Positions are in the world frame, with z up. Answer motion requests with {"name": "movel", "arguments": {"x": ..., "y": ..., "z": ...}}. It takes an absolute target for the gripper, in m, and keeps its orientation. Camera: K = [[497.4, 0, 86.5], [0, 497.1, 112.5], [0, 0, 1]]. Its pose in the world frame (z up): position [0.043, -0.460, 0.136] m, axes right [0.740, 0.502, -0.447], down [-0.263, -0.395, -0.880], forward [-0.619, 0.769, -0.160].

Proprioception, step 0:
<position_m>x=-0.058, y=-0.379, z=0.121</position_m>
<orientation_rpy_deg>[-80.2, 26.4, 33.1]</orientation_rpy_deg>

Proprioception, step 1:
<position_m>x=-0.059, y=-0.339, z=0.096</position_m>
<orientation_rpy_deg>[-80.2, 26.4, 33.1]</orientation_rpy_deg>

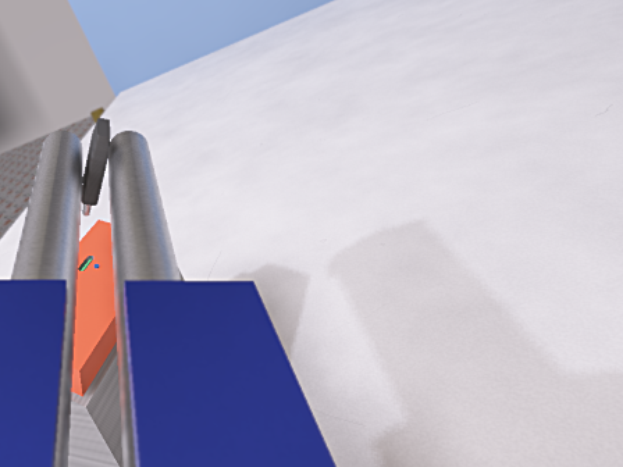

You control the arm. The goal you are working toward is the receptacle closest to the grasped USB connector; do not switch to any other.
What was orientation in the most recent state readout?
[-80.2, 26.4, 33.1]

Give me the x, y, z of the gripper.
x=-0.059, y=-0.339, z=0.096

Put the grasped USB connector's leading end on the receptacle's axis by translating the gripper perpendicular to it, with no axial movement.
{"name": "movel", "arguments": {"x": -0.060, "y": -0.341, "z": 0.097}}

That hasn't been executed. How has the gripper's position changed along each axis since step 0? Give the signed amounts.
x=-0.001, y=0.040, z=-0.025
